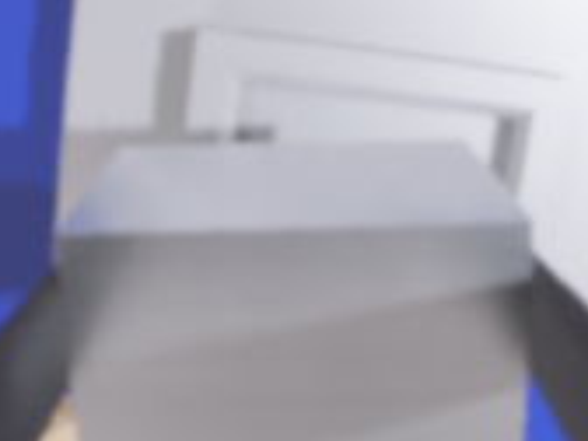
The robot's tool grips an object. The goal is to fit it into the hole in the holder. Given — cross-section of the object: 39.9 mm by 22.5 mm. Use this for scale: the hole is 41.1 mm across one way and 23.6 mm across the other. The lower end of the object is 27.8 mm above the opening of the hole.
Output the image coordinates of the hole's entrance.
[370, 181]
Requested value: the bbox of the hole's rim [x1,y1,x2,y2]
[220, 83, 519, 273]
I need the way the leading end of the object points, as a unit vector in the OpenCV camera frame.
[-0.01, -0.22, 0.98]
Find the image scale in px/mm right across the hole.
6.8
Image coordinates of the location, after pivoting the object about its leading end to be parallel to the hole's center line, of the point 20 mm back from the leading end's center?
[296, 292]
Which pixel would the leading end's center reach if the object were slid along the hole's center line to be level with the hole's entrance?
[293, 180]
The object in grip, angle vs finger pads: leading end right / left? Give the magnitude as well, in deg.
0°
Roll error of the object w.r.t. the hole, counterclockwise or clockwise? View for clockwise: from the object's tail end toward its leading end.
Counterclockwise
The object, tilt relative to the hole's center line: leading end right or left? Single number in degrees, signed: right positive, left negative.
0
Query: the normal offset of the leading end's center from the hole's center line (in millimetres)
11.1
